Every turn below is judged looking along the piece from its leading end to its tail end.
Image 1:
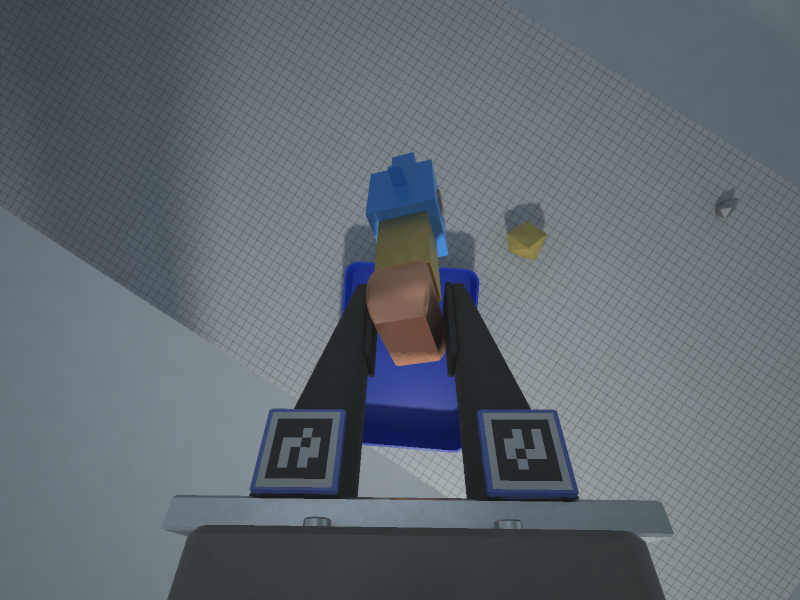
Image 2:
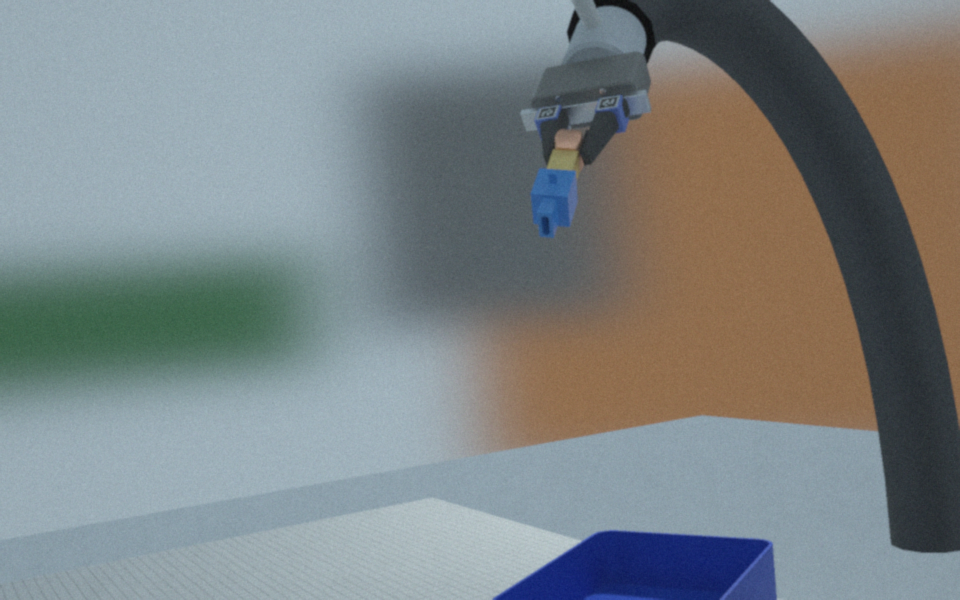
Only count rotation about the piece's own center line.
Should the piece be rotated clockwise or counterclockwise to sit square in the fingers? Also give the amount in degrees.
counterclockwise, 14 deg
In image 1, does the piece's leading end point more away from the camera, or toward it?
away
